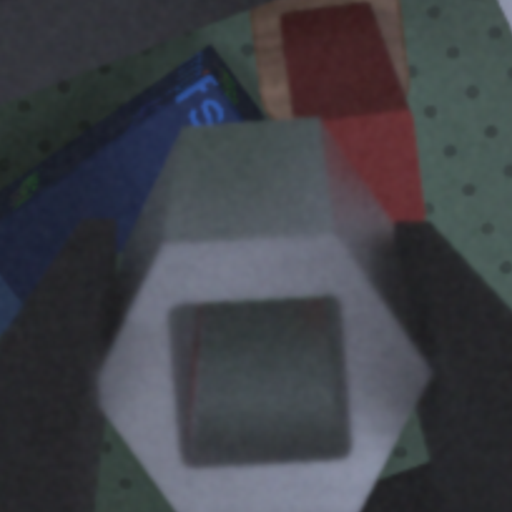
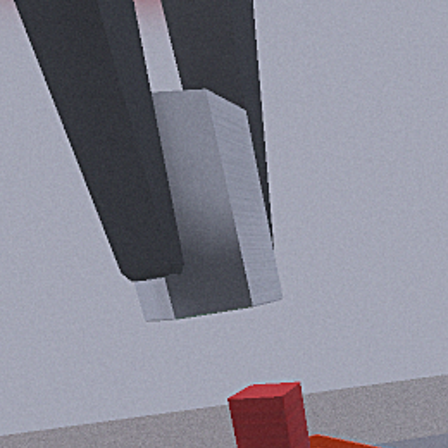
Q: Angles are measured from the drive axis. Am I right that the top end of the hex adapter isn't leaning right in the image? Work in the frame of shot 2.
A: Yes
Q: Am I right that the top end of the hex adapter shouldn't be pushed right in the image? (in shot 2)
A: No
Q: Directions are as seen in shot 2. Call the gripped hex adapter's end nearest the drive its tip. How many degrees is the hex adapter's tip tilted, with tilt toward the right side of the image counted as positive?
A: 2°
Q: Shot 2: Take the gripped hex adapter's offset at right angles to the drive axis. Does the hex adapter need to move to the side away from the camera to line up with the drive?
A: Yes
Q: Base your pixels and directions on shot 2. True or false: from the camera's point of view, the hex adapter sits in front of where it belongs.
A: True
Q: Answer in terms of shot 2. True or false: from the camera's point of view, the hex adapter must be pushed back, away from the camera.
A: True
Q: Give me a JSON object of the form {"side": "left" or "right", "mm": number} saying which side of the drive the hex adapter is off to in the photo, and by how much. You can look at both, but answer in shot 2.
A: {"side": "left", "mm": 7}
